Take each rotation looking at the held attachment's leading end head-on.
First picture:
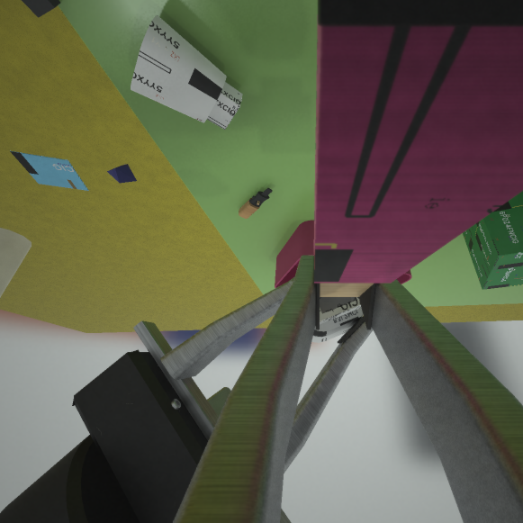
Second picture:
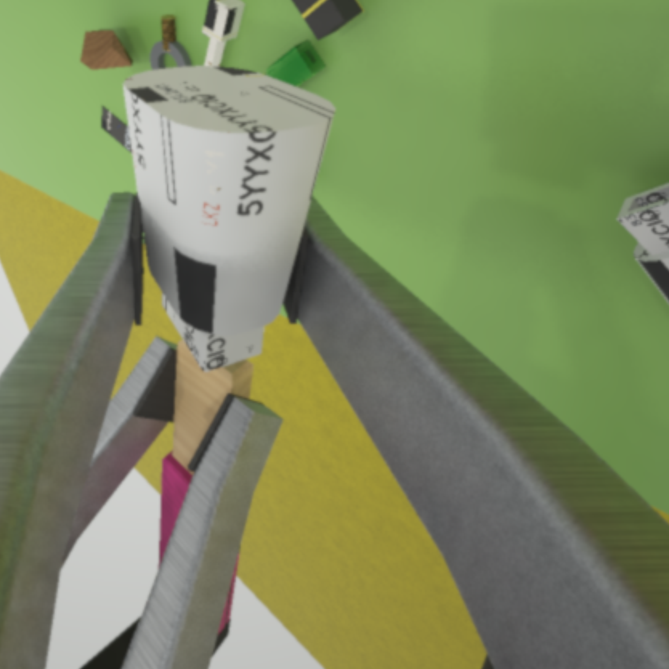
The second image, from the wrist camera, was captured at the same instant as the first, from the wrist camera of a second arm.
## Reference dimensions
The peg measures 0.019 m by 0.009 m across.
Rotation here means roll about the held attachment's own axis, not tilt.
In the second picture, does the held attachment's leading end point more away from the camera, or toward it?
away
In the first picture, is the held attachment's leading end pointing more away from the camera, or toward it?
toward
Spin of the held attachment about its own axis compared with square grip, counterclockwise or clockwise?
clockwise
